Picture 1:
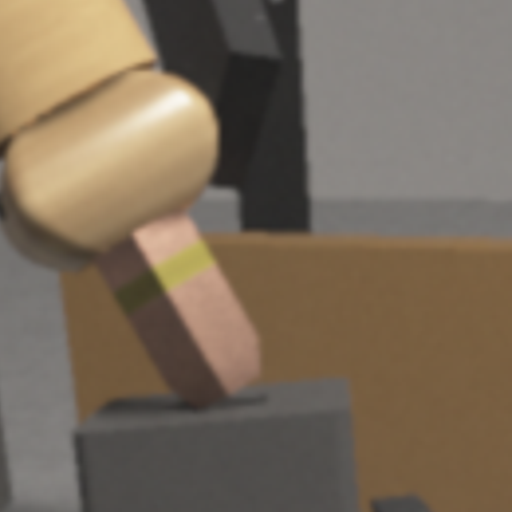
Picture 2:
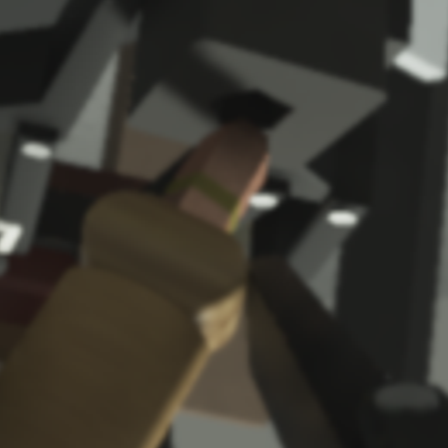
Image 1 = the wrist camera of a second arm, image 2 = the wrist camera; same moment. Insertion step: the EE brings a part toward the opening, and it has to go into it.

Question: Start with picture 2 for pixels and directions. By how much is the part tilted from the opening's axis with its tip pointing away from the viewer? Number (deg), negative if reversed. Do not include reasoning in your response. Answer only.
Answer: 10.9

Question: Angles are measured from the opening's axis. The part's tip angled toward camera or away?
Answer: away

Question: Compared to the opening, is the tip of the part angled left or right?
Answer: Right.

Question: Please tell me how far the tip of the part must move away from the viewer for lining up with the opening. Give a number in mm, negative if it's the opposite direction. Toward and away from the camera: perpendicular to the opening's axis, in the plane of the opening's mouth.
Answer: -4.2

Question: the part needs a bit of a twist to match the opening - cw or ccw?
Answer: cw
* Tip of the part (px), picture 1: (230, 391)
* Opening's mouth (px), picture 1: (219, 403)
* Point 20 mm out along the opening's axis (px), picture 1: (198, 199)
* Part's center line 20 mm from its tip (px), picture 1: (124, 210)
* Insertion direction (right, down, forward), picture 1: [0.10, 0.98, 0.17]
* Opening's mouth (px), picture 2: (250, 111)
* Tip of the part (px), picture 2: (247, 136)
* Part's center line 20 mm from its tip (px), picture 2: (176, 249)
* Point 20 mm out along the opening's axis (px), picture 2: (239, 254)
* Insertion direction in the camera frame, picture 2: [0.12, -0.91, 0.41]
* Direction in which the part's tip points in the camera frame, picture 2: [0.50, -0.72, 0.48]
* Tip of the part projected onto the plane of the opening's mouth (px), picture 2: (248, 126)
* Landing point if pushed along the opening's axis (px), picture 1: (232, 407)
